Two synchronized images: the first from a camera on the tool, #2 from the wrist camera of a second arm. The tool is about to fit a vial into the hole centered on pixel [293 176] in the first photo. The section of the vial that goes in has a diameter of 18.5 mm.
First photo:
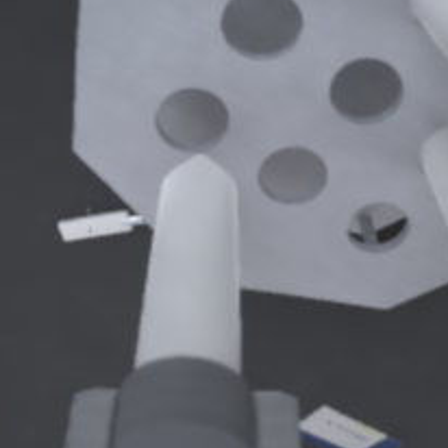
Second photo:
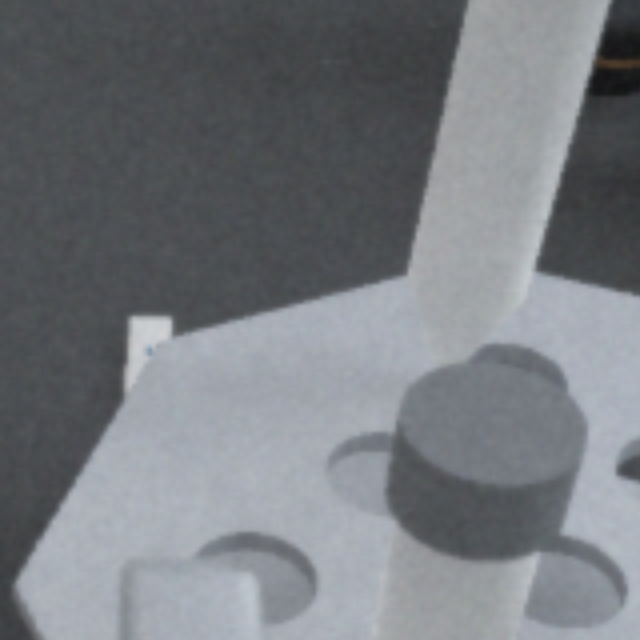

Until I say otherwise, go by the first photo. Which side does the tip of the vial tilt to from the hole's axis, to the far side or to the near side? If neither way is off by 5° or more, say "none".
none
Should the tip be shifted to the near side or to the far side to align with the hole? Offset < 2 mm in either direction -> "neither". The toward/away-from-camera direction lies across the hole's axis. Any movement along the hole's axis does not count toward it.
Far side
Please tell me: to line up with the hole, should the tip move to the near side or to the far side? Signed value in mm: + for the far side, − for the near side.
8.4
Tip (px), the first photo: (201, 161)
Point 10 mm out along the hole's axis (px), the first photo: (296, 196)
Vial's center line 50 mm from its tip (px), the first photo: (193, 282)
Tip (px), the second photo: (446, 362)
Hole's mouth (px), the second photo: (387, 474)
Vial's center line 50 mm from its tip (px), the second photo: (513, 97)
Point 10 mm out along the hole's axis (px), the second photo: (396, 426)
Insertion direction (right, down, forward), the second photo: [0.02, 0.70, 0.72]
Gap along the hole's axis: 3.6 mm
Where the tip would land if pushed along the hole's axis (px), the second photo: (443, 379)
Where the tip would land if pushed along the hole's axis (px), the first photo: (201, 155)
